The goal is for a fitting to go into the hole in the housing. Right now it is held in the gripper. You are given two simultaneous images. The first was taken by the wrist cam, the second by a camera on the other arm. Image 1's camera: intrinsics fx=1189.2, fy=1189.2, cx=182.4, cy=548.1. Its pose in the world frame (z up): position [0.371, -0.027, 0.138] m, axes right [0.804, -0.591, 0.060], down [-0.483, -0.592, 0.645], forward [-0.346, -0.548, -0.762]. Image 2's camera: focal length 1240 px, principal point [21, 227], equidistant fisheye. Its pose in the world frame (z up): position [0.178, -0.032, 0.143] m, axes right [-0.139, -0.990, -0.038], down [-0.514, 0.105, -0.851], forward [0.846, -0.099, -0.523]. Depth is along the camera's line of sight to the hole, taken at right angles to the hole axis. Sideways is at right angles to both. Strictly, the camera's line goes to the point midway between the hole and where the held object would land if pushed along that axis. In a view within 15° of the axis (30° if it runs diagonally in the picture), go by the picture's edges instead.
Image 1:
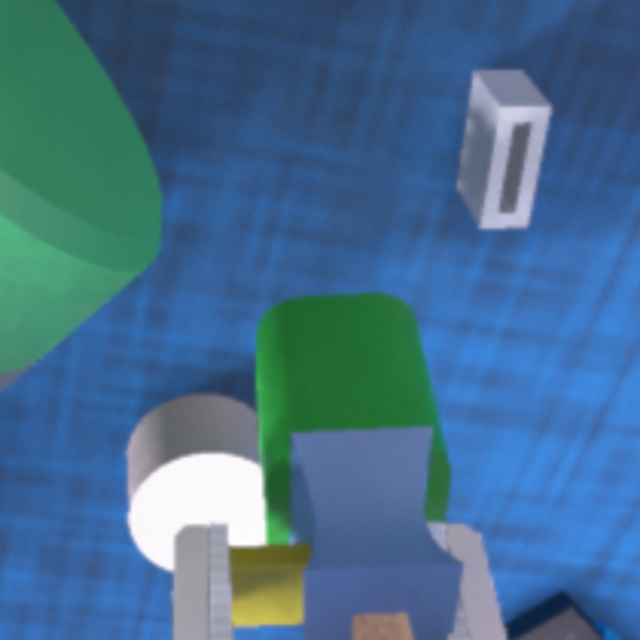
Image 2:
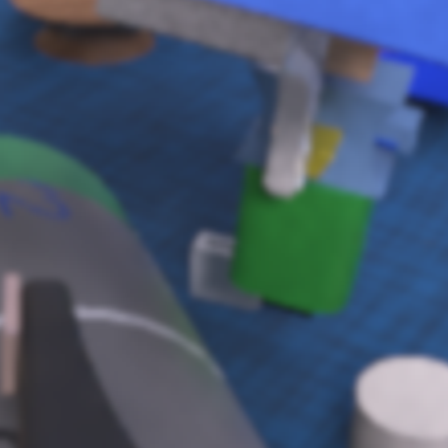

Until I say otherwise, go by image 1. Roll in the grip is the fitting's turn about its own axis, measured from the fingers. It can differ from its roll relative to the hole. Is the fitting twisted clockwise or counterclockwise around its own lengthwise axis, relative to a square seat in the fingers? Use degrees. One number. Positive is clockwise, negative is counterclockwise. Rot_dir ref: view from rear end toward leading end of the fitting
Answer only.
-4

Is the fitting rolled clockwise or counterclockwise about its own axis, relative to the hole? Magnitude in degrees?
4° counterclockwise

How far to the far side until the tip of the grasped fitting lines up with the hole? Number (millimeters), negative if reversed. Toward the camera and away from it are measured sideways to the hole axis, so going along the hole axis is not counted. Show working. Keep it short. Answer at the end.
Image 1: leading end at [328, 330], hole at [514, 169]
Image 2: leading end at [286, 309], hole at [230, 247]
Let g be the gap along the axis, d the offset away from image 1's camera, and s the offset to the right in image 1
s ≈ -26.3 mm
In image 1 it looks 2.4 mm out along the axis: 0.48 g + 0.86 d + 0.16 s = 2.4
In image 2 it looks -10.5 mm out along the axis: 0.84 g + 0.1 d + 0.53 s = -10.5
Solving: g = 3.4 mm, d = 5.8 mm
=> -5.8

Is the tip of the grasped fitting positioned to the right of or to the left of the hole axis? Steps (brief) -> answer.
Leading end at [328, 330], hole at [514, 169]
Gap along the axis ≈ 3.2 mm
Pushed straight in, it lands at [324, 317]
Its miss has a component of 234.6 px left
Scale that way ≈ 8.93 px/mm
Offset = 234.6 / 8.93 = 26.3 mm
=> left

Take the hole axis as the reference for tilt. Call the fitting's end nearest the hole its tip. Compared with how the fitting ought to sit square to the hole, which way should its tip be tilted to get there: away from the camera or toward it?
Away from the camera

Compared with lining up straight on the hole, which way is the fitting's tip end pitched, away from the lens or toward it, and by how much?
Toward the lens, 3°

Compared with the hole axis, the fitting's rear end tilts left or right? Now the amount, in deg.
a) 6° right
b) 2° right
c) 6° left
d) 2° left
c
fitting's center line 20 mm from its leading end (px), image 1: [344, 441]
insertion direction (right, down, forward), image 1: [-0.06, -0.65, 0.76]
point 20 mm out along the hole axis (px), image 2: [235, 157]
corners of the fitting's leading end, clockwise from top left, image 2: [262, 299], [313, 314], [310, 319], [259, 304]
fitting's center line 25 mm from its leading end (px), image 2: [309, 196]
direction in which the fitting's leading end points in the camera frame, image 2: [-0.02, 0.80, 0.61]
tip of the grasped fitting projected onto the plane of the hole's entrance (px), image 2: [285, 323]
